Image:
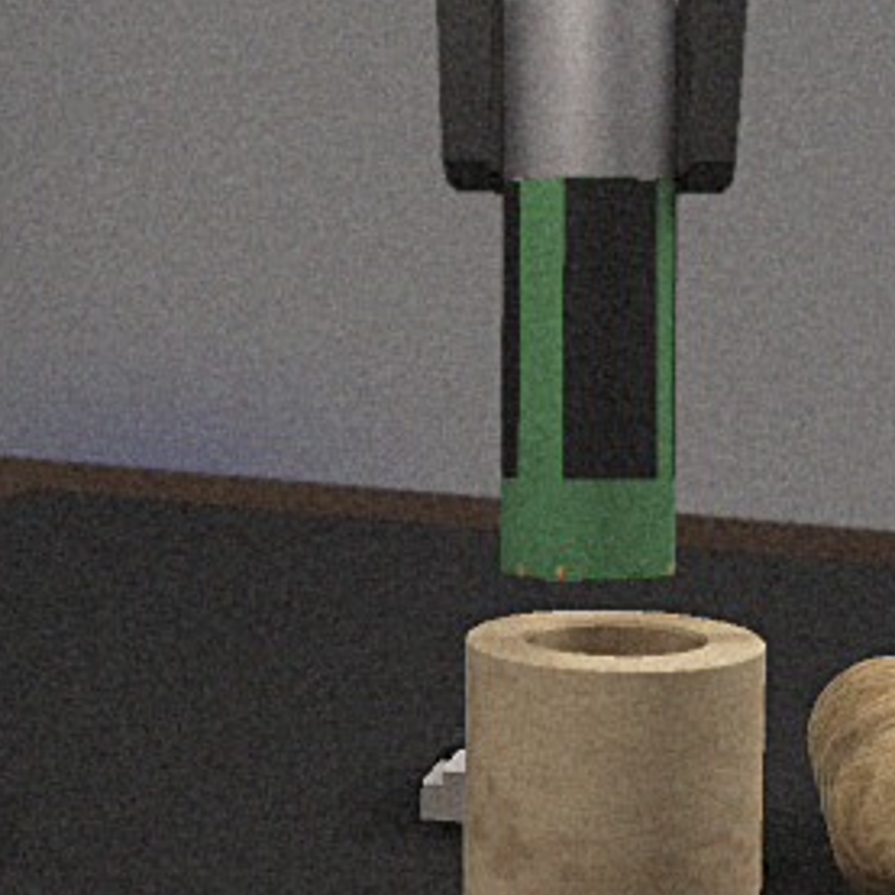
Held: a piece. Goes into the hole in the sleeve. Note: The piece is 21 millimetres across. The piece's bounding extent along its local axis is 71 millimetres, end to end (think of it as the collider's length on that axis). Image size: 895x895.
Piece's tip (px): (587, 575)
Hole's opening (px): (615, 637)
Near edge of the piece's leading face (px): (586, 581)
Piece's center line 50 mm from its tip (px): (589, 164)
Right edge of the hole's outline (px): (703, 640)
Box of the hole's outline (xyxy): [527, 620, 703, 655]
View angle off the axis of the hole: 79°
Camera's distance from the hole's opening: 39.5 cm
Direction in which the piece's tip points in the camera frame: [0.00, 1.00, 0.02]
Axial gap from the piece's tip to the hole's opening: 8.0 mm
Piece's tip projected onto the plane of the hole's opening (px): (586, 639)
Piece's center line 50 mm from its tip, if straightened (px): (593, 164)
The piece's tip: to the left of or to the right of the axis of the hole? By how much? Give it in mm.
Left, 3.5 mm
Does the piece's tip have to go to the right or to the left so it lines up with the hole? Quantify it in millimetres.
Right, 3.5 mm
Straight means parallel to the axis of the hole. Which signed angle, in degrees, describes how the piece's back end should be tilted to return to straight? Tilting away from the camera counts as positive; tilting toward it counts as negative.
-6°
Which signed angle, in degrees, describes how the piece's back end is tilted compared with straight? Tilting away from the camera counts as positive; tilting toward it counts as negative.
+6°
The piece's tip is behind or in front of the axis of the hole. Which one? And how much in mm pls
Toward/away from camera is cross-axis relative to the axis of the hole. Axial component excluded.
In front, 1.8 mm
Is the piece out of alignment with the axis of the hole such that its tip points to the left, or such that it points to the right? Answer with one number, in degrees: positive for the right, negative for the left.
1
